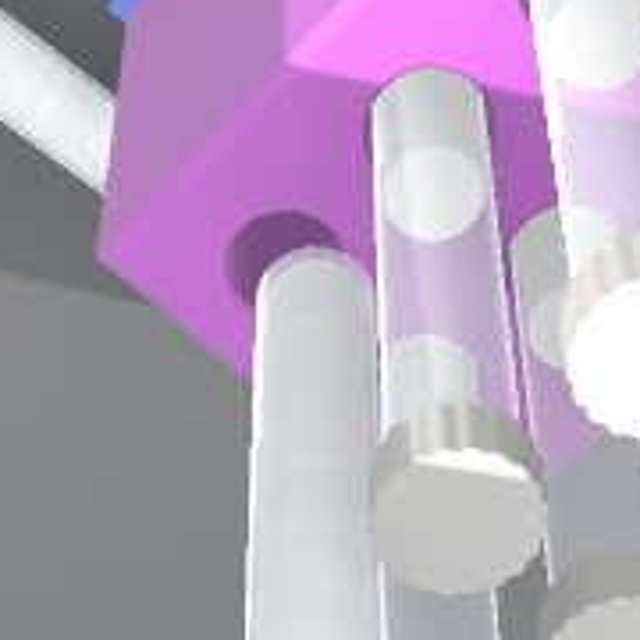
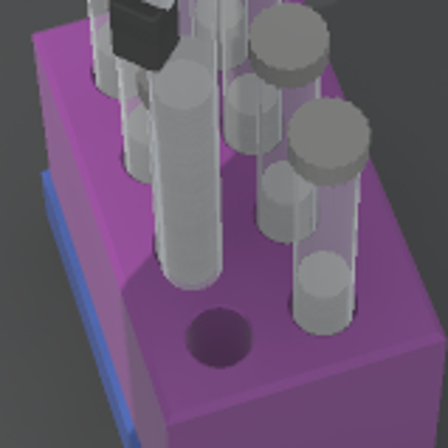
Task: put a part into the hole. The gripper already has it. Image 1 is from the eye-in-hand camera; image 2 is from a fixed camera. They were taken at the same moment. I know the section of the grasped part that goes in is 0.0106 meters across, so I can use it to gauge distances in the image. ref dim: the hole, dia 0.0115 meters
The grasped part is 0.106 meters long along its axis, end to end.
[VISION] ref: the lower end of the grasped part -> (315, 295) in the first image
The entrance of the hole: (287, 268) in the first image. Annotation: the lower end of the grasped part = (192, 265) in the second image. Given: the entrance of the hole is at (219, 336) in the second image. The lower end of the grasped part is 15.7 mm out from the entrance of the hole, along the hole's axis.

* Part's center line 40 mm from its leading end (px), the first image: (315, 576)
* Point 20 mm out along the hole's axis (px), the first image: (285, 385)
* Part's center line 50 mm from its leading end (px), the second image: (184, 113)
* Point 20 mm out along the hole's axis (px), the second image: (217, 282)
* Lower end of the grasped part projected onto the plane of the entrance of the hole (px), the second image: (194, 307)
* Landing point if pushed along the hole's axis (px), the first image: (315, 206)
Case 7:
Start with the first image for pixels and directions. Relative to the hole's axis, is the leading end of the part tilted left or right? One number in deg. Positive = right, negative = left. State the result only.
0
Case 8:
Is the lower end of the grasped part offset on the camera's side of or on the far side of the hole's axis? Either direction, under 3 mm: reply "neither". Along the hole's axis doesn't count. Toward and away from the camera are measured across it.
Camera's side
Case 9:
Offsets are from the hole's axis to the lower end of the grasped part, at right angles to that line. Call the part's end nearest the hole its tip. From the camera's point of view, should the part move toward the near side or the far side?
Toward the far side.
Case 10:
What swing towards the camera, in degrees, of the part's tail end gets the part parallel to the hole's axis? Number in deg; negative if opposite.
0
